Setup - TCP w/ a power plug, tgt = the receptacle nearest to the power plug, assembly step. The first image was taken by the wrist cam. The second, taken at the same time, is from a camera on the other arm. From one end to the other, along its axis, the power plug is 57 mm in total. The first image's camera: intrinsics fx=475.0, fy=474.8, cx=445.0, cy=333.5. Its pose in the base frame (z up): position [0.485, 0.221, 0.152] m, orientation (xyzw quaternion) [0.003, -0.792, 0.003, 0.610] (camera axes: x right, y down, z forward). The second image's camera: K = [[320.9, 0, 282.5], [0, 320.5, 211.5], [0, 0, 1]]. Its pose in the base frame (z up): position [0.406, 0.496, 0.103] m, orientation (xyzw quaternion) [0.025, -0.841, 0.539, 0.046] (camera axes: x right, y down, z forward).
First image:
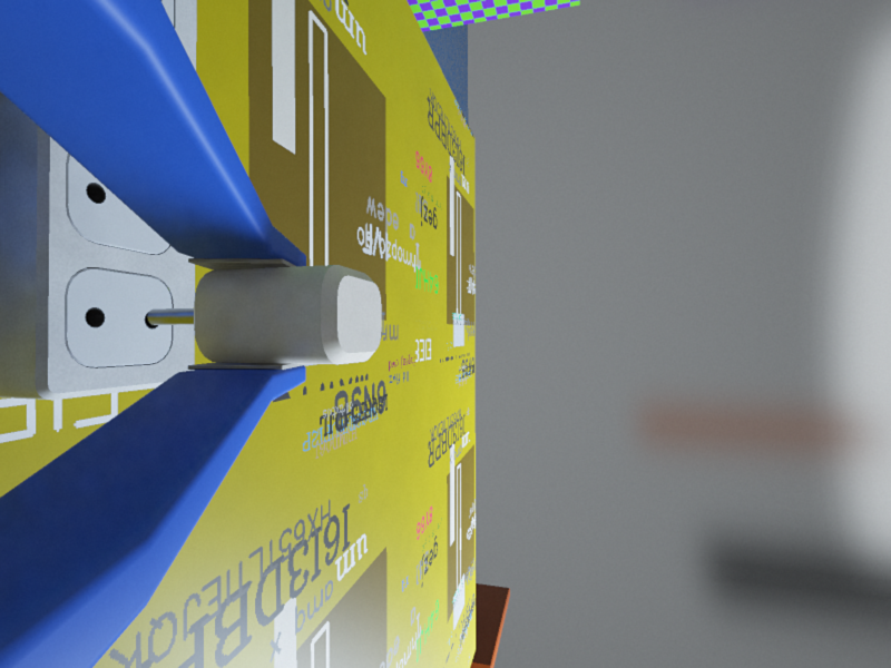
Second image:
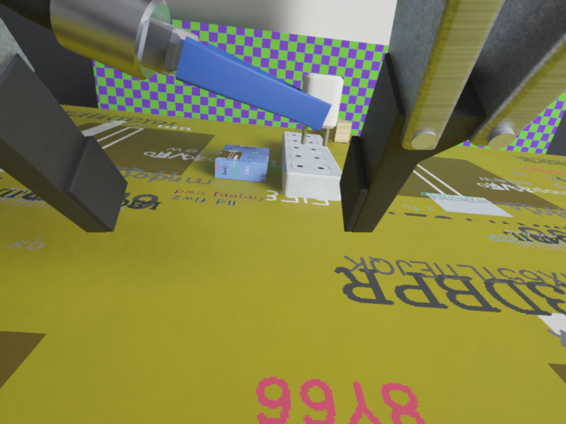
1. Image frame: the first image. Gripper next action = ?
It's lined up and straight, so push it straight in.
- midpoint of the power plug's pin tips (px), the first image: [180, 318]
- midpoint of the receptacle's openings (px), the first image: [125, 318]
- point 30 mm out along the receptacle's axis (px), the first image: [208, 318]
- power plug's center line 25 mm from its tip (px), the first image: [254, 317]
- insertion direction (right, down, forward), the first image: [-0.97, 0.00, 0.26]
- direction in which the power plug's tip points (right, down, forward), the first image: [-0.97, 0.00, 0.26]
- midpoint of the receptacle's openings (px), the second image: [310, 167]
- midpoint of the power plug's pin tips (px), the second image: [313, 145]
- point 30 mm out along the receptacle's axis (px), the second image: [315, 133]
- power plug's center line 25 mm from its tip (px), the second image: [317, 115]
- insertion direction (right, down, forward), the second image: [-0.10, 0.90, 0.41]
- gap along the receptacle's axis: 20.2 mm
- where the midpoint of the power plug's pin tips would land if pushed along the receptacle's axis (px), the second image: [310, 167]
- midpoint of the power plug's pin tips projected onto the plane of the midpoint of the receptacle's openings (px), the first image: [125, 318]
